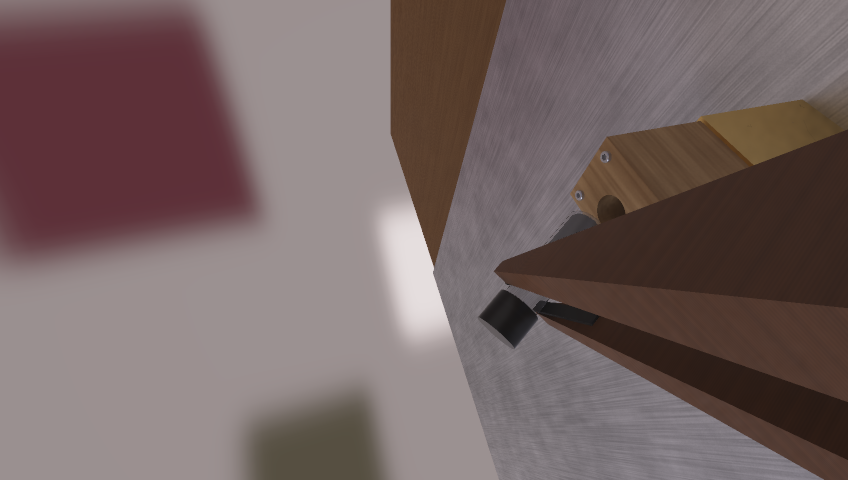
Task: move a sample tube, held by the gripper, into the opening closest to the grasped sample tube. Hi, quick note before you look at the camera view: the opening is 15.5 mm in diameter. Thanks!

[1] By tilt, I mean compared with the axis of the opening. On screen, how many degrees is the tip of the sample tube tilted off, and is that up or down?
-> 34°, up
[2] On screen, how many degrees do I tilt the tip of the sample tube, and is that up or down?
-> 34°, down
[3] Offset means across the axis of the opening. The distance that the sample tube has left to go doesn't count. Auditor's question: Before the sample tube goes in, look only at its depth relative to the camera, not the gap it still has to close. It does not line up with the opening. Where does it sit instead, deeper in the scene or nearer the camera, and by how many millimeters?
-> Deeper in the scene, 3 mm
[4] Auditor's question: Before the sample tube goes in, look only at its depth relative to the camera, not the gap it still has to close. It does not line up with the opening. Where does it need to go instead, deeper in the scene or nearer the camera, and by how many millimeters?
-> Nearer the camera, 3 mm
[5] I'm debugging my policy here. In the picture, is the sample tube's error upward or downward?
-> Downward
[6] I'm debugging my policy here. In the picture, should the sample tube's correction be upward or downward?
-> Upward
